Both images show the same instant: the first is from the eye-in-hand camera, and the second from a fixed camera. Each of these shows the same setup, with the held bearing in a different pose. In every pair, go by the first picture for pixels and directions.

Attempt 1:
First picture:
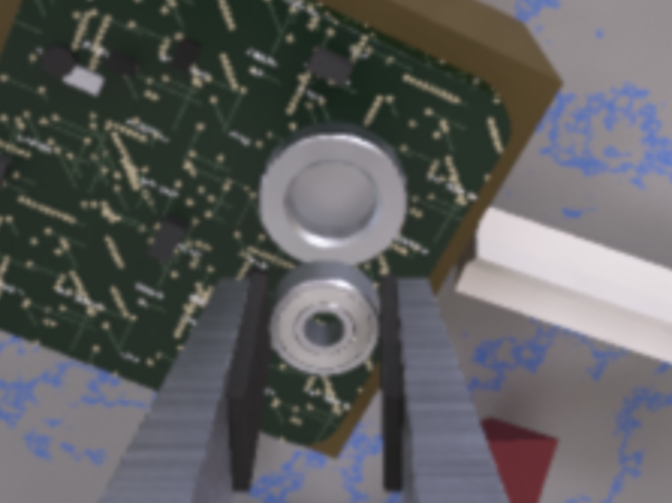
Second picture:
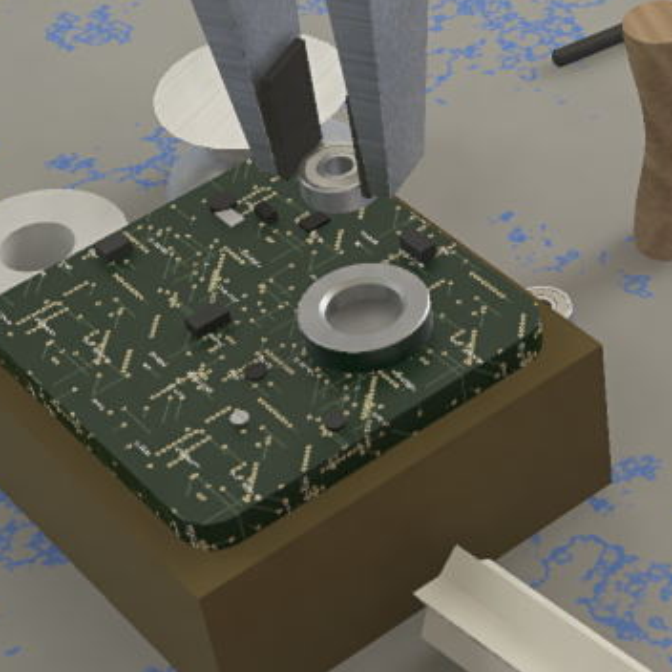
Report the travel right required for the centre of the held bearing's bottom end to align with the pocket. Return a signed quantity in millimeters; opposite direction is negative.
0.0

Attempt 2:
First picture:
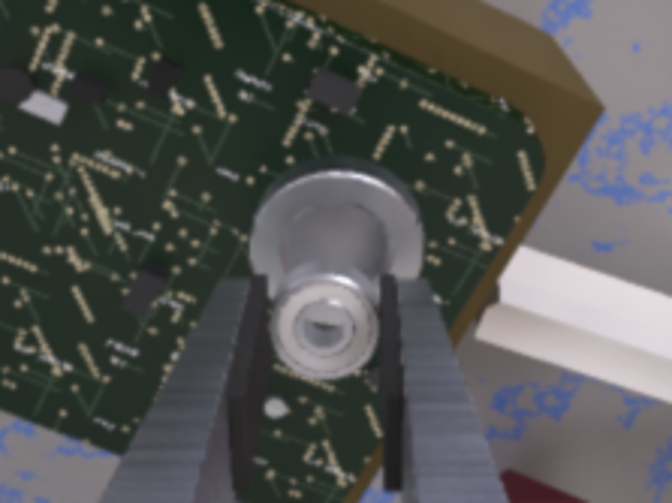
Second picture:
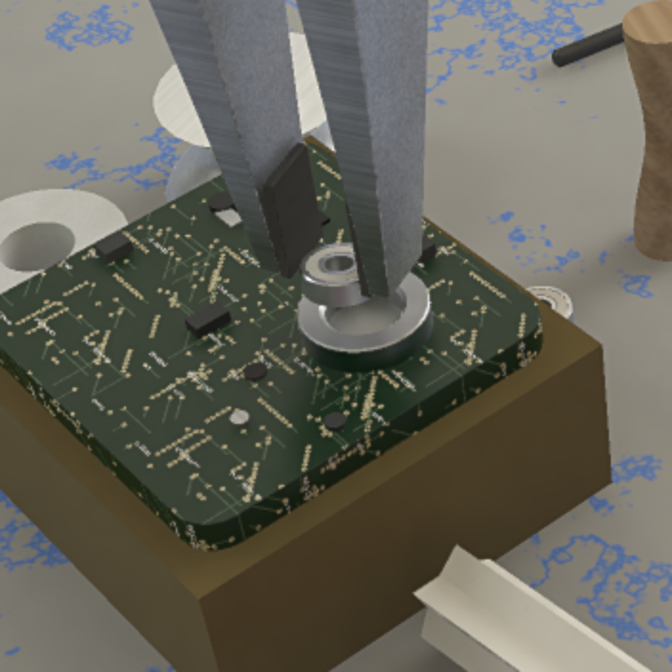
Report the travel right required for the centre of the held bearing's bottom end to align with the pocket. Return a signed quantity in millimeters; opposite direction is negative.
1.3

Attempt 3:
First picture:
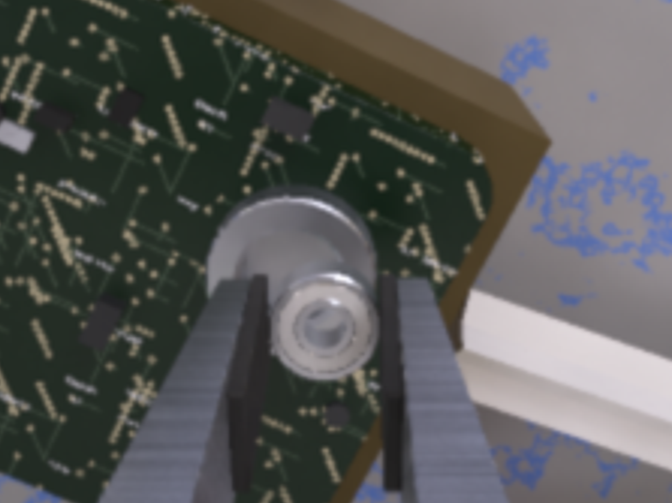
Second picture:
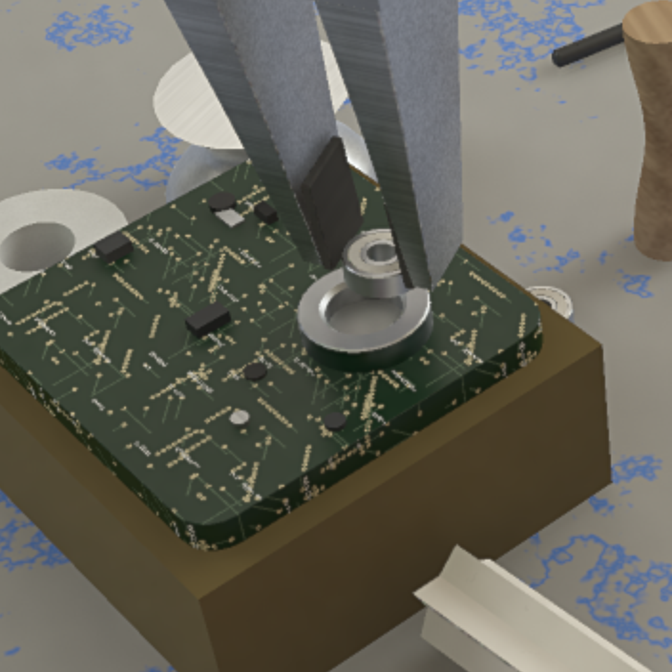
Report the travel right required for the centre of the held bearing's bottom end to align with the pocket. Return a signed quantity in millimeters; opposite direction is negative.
-6.7

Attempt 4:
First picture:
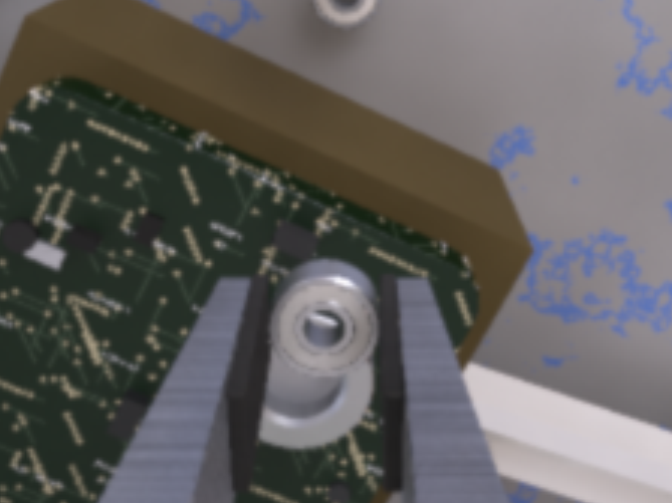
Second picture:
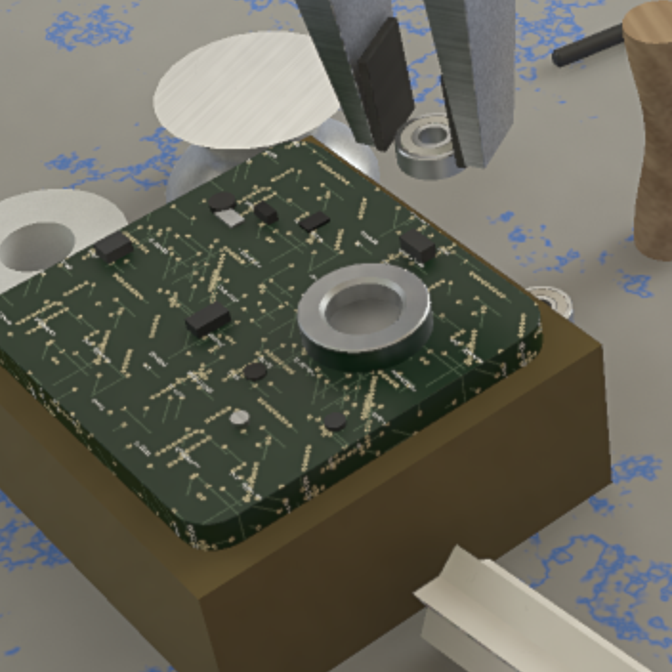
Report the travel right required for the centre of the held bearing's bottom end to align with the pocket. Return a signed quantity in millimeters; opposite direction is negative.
-3.8

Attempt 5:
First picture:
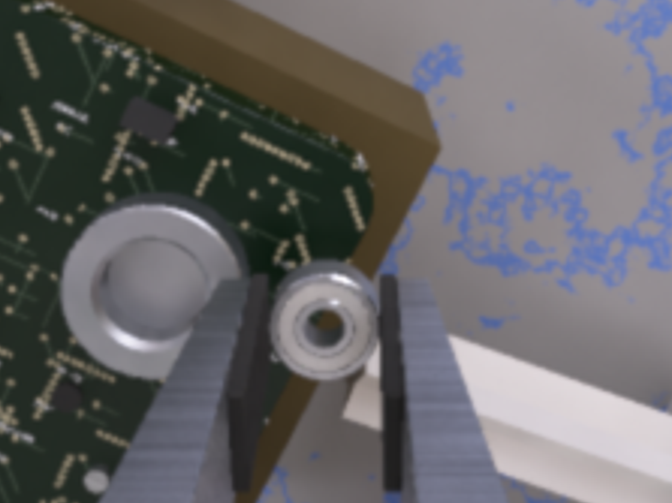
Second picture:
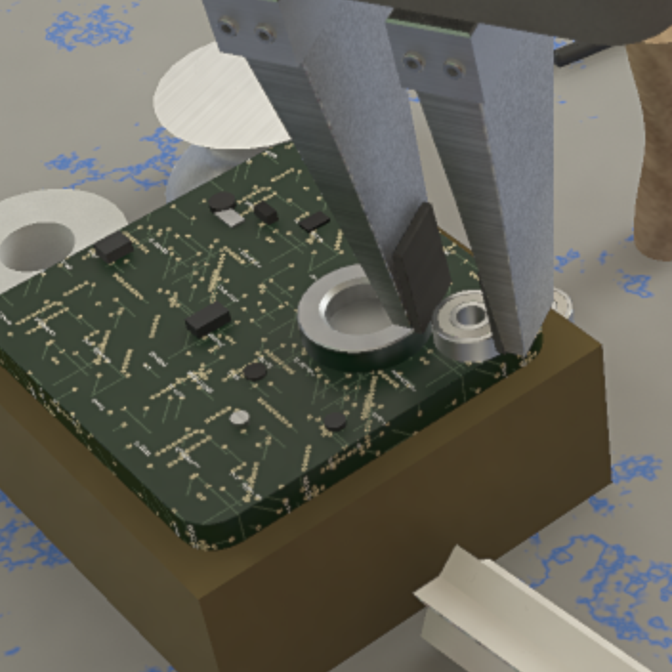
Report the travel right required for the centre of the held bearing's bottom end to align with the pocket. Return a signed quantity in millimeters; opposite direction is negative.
-28.8

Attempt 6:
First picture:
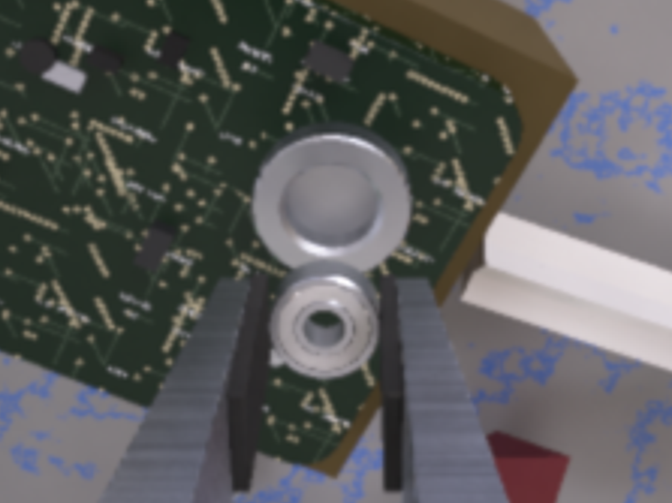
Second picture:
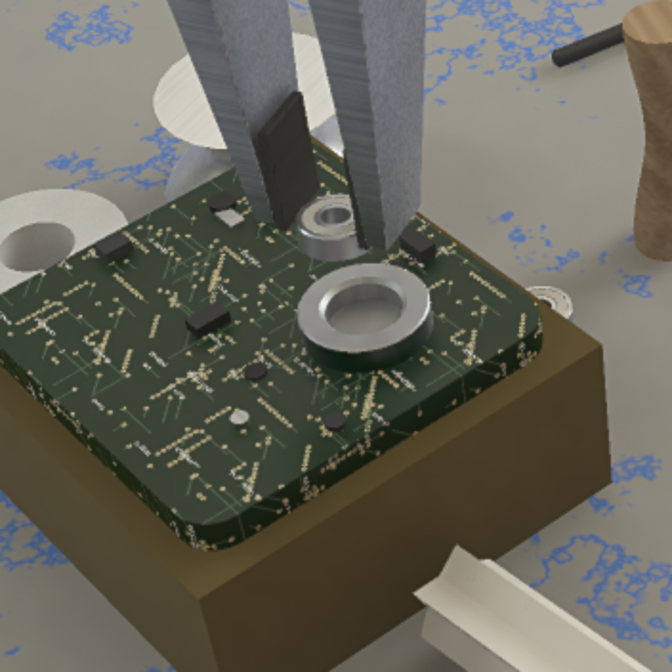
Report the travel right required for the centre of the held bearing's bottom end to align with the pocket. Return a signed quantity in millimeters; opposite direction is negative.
-0.3
